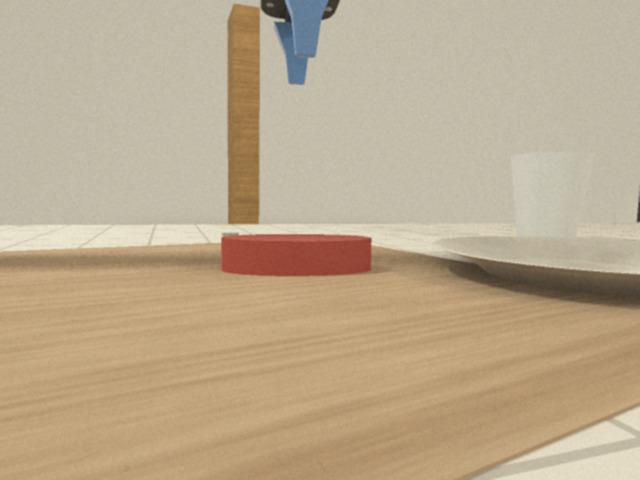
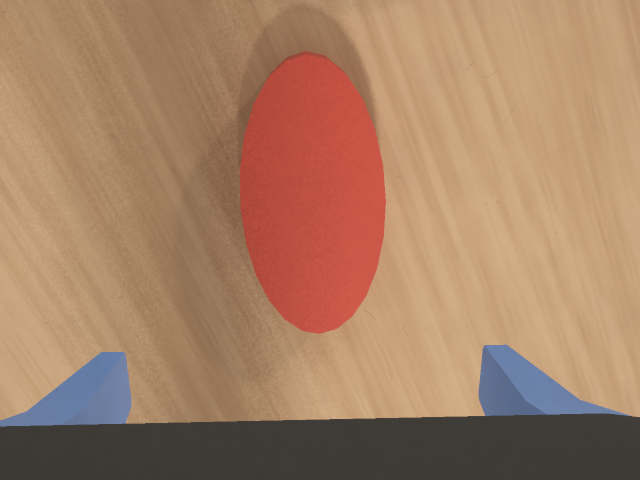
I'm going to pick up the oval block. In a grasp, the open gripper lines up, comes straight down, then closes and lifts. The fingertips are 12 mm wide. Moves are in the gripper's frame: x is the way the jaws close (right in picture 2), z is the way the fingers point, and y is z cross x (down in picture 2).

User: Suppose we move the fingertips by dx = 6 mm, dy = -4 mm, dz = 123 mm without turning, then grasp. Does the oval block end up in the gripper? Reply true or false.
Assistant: true

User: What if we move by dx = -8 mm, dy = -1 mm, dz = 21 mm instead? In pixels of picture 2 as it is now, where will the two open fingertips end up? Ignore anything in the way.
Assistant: [115, 321] and [418, 315]

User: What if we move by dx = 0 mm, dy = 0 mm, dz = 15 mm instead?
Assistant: [147, 339] and [461, 333]
